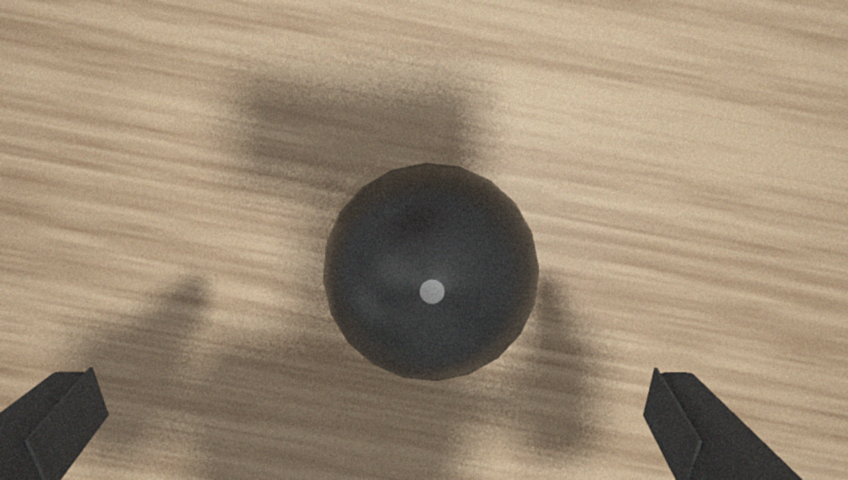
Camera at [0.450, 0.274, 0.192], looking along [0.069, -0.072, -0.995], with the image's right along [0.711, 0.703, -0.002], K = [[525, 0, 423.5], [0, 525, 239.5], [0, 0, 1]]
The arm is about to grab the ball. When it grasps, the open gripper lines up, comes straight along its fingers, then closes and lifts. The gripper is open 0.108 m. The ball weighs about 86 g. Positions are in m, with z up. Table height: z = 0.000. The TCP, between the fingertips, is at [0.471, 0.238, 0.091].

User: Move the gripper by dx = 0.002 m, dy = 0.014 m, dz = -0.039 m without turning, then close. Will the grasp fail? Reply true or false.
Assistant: true
